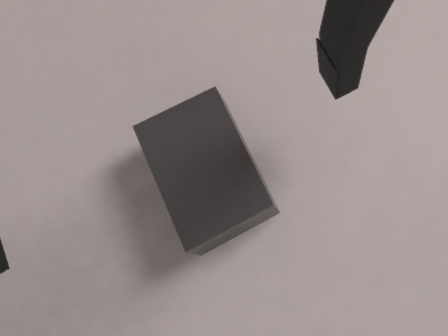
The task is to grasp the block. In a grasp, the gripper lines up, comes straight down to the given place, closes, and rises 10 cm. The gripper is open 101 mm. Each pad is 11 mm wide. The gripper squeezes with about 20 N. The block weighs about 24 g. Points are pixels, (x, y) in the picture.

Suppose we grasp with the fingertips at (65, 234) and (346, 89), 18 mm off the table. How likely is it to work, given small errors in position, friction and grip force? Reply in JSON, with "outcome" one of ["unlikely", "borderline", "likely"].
{"outcome": "borderline"}
